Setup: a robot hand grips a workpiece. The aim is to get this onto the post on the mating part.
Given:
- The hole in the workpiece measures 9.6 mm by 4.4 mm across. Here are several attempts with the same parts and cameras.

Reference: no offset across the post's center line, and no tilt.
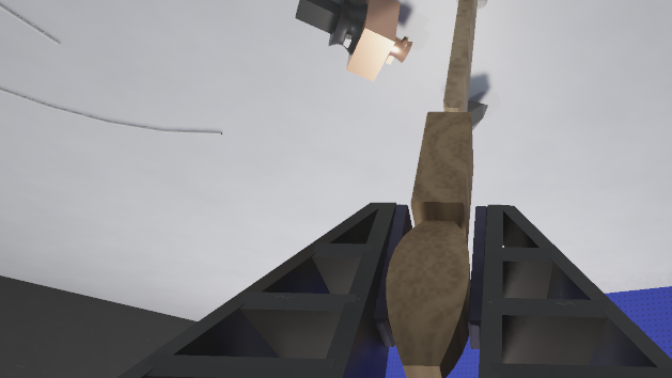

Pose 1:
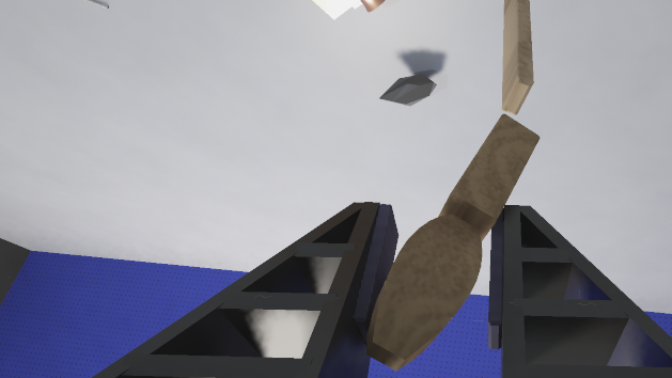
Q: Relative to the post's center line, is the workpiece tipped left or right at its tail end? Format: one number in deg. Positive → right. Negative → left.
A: -19.3
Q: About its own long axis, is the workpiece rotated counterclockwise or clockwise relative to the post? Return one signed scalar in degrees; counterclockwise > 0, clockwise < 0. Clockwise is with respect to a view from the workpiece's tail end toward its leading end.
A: -1.5
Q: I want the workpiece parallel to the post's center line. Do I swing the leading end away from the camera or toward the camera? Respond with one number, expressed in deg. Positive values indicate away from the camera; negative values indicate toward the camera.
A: -3.2
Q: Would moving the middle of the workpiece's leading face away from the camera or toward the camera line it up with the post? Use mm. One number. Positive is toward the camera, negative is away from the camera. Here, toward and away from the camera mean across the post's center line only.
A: -0.8
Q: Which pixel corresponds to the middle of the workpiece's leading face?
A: [507, 148]
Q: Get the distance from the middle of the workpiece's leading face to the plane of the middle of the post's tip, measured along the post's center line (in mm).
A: 17.1 mm
